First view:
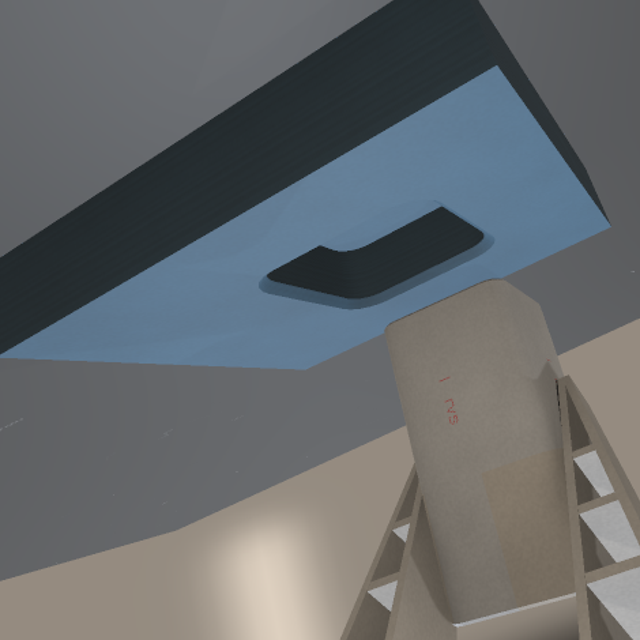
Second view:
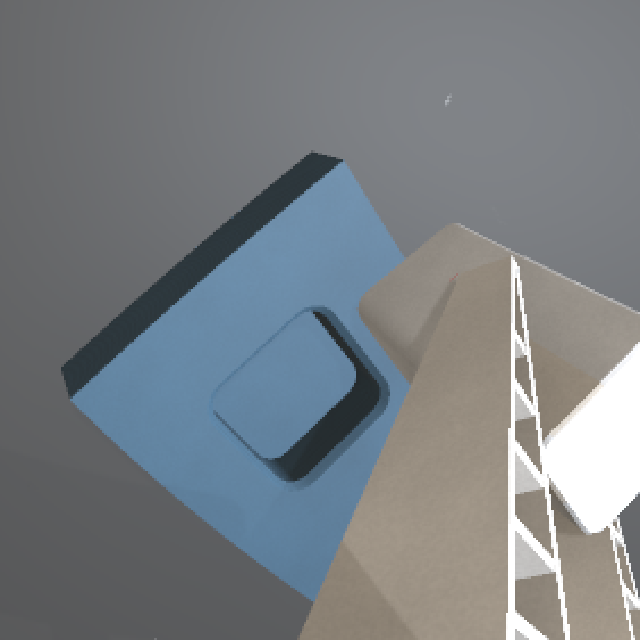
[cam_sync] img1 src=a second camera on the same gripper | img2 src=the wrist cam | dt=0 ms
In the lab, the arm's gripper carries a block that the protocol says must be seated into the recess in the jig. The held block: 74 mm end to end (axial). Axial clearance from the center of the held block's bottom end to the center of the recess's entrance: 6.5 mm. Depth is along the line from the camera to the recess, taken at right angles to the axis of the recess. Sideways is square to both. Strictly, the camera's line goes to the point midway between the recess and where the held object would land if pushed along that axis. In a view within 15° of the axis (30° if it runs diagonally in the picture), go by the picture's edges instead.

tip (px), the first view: (465, 315)
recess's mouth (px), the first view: (386, 263)
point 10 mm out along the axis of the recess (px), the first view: (399, 304)
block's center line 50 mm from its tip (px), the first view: (516, 493)
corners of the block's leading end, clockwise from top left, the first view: (379, 327), (495, 274), (540, 305), (441, 347)
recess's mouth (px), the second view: (304, 403)
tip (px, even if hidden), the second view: (435, 307)
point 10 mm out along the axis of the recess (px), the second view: (321, 419)
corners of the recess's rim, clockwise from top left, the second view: (205, 407), (317, 303), (391, 397), (294, 493)
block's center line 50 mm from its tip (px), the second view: (553, 388)
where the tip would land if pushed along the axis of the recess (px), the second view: (421, 300)
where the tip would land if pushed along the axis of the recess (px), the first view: (458, 295)

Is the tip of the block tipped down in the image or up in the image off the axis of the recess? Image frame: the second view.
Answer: up

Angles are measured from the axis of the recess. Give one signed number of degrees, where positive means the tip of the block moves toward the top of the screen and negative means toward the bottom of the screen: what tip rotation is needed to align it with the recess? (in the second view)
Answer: -6

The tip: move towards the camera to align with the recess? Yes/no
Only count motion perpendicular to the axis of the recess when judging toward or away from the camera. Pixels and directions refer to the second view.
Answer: yes

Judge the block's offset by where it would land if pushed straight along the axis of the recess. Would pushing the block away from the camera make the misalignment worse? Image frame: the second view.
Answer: Yes

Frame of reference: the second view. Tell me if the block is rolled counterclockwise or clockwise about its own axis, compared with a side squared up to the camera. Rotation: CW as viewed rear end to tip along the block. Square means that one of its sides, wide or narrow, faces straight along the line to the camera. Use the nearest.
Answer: clockwise

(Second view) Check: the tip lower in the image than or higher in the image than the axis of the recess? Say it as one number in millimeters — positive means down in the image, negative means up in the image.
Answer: -41
